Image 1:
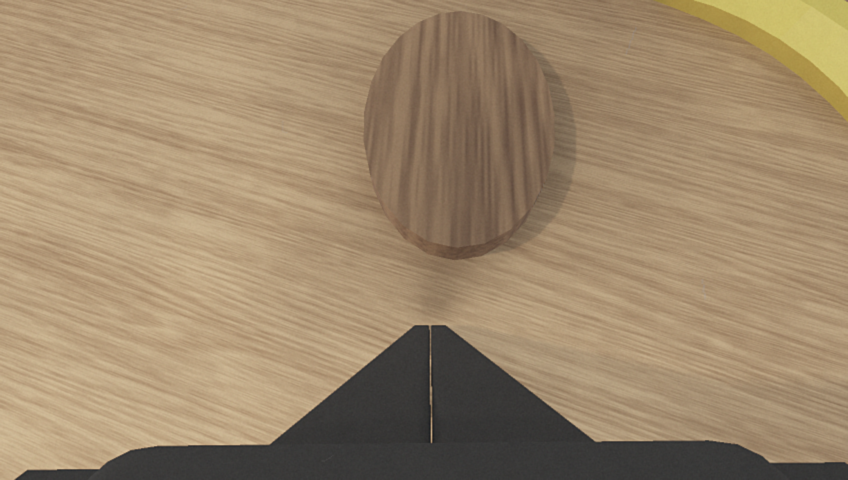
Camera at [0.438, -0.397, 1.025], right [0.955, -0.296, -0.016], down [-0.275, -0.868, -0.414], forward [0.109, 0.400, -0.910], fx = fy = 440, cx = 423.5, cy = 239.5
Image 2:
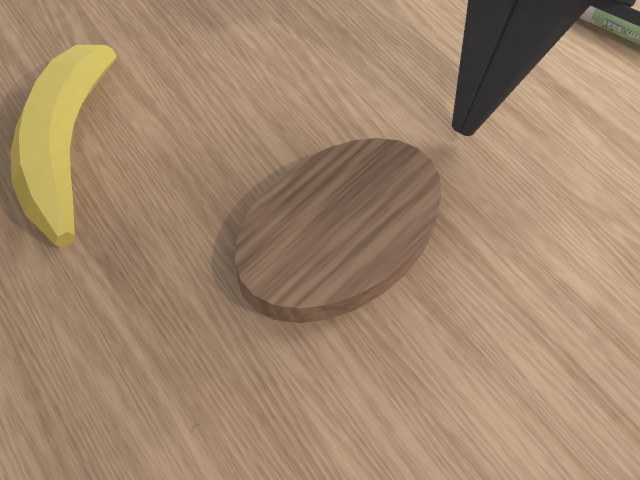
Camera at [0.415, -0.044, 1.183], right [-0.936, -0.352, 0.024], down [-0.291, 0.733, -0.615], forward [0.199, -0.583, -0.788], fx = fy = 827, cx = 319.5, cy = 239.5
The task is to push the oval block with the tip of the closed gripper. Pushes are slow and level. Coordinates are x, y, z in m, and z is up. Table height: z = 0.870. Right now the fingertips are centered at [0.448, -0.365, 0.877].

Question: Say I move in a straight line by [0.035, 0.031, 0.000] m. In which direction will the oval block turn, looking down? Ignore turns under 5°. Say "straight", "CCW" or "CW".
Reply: CCW

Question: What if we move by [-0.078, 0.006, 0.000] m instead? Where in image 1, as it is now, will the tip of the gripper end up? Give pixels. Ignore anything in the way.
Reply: [194, 384]

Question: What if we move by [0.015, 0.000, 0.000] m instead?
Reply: [473, 317]
